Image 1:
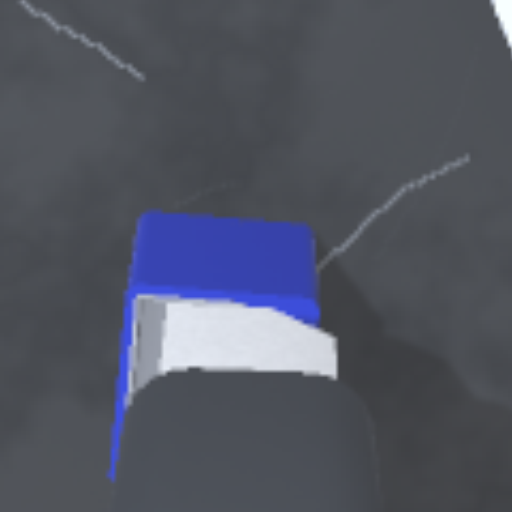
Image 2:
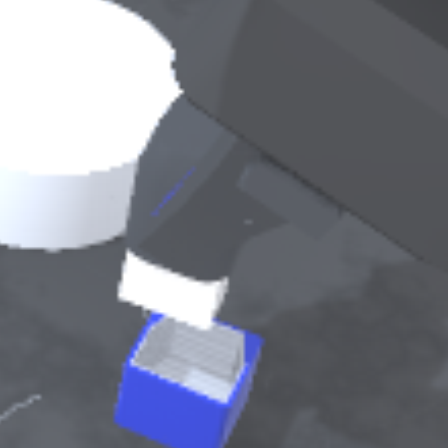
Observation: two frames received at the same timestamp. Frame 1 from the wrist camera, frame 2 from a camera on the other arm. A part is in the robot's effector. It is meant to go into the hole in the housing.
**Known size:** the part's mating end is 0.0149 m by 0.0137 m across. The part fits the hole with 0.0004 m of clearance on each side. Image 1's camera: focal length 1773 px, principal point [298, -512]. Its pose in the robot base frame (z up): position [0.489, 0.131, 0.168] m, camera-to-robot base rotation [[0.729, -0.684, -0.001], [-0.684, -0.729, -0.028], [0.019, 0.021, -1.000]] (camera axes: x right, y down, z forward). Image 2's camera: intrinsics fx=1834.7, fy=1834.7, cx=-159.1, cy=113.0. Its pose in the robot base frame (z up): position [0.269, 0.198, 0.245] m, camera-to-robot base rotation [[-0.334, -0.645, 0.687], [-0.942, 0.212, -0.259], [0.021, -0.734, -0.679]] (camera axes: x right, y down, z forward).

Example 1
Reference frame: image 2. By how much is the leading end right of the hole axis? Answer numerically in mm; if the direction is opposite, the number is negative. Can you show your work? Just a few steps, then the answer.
Leading end at [176, 286], hole at [194, 351]
Gap along the axis ≈ 10.4 mm
Pushed straight in, it lands at [167, 328]
Its miss has a component of 31.2 px left
Scale that way ≈ 6.23 px/mm
Offset = 31.2 / 6.23 = 5.0 mm
Answer: -5.0
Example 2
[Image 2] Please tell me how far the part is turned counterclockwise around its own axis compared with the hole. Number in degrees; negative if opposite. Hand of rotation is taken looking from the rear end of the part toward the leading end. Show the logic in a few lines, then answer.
Across its leading end, its midline runs from [133, 270] to [221, 302]
Matched to the hole, that would run from [133, 269] to [220, 303]
So it's rolled about 2° counterclockwise
Answer: 2
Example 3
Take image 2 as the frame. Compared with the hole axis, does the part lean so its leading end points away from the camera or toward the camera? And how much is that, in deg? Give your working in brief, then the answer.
If it were straight, the part would be seen about 43° from end-on
It's seen about 43° from end-on
Its rear end leans 43 - 43 = 0°
Answer: 0 degrees
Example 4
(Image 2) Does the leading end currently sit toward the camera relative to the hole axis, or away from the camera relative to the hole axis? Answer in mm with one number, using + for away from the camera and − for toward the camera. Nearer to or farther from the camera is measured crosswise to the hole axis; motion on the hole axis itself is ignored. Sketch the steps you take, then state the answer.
Image 2: leading end at [176, 286], hole at [194, 351]
Image 1: leading end at [247, 395], hole at [214, 393]
Let g be the gap along the axis, d the offset away from image 2's camera, and s the offset to the right in image 2
s ≈ -5.0 mm
In image 2 it looks 9.5 mm out along the axis: 0.66 g + 0.75 d + 0.01 s = 9.5
In image 1 it looks 2.7 mm across the axis (right is positive): 0.99 d + 0.17 s = 2.7
Solving: g = 10.4 mm, d = 3.6 mm
Answer: 3.6
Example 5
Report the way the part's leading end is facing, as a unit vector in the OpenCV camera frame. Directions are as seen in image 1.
[-0.02, -0.02, 1.00]
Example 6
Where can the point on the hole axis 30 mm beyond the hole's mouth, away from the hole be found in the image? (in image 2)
[224, 223]
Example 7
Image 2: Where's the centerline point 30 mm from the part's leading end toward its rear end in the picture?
[205, 152]
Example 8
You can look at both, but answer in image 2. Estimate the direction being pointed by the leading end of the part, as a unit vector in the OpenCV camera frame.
[-0.02, 0.73, 0.68]
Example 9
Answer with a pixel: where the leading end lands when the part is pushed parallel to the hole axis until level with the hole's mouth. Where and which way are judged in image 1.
[248, 332]
